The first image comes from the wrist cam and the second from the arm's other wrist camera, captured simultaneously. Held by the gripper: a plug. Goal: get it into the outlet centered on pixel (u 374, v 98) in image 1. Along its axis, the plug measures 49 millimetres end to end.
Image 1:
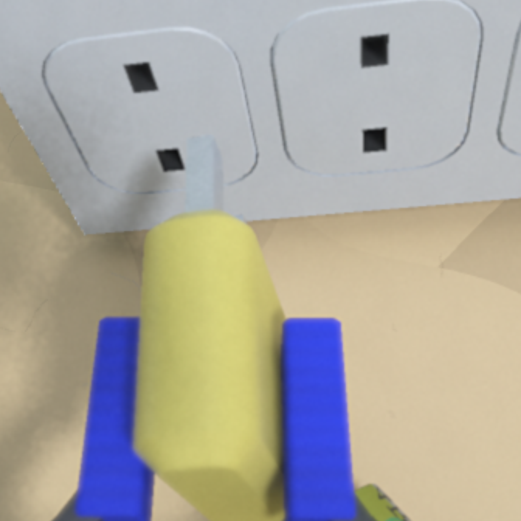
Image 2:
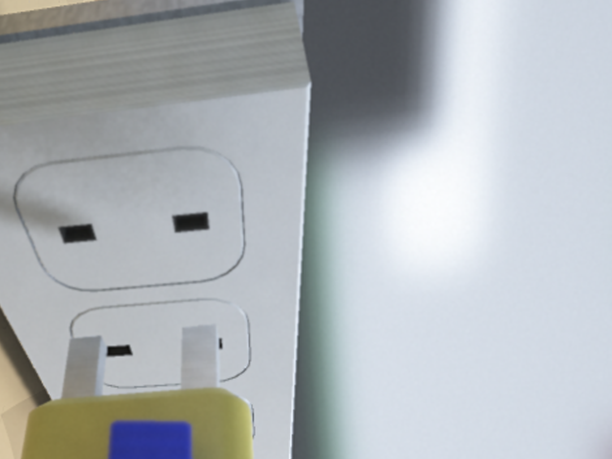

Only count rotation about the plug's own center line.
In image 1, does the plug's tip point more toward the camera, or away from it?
Away
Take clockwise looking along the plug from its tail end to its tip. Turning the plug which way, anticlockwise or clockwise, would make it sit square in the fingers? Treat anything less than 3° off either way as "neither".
Clockwise
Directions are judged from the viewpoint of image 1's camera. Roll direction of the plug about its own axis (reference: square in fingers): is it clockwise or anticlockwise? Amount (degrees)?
11° anticlockwise
